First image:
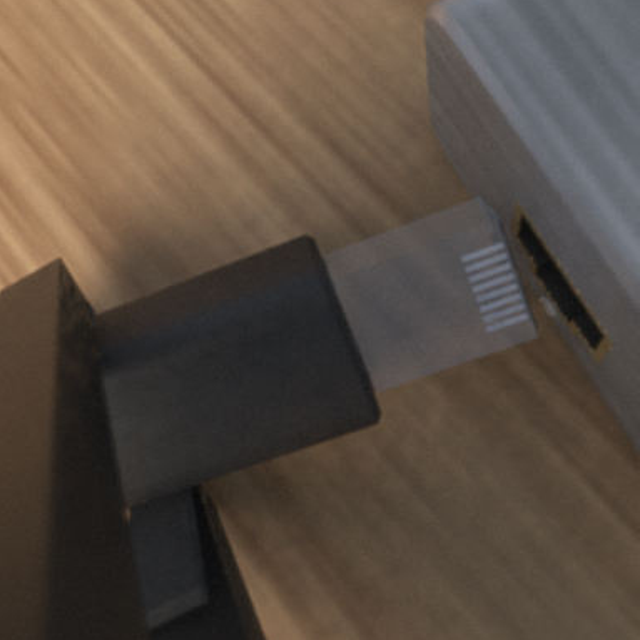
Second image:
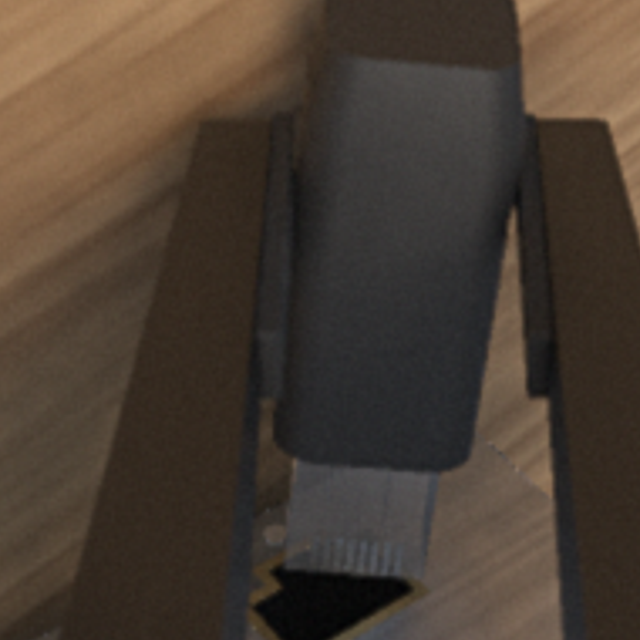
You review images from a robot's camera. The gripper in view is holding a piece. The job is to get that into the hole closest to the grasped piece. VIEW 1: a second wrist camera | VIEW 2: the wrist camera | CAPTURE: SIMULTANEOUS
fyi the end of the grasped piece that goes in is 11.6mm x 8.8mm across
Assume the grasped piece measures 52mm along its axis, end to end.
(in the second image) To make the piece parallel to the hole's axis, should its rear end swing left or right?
left
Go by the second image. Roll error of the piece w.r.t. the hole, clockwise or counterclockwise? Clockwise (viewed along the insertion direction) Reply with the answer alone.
clockwise
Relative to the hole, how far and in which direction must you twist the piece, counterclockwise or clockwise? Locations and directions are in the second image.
Twist it 37.2° counterclockwise.
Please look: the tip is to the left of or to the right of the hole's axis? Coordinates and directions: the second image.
right
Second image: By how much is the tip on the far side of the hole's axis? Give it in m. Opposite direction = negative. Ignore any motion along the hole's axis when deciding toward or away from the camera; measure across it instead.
+0.0035
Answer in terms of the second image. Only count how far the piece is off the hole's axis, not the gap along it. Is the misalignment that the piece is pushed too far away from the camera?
Yes
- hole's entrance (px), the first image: (558, 283)
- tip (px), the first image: (510, 265)
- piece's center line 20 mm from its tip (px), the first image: (295, 342)
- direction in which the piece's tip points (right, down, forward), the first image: [0.91, -0.36, -0.22]
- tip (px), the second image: (354, 548)
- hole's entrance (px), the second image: (332, 598)
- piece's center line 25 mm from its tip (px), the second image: (385, 314)
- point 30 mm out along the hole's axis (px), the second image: (324, 339)
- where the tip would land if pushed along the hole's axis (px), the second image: (354, 565)
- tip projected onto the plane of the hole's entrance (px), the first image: (533, 253)
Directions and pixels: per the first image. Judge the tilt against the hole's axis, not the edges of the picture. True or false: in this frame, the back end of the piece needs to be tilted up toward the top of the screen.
False
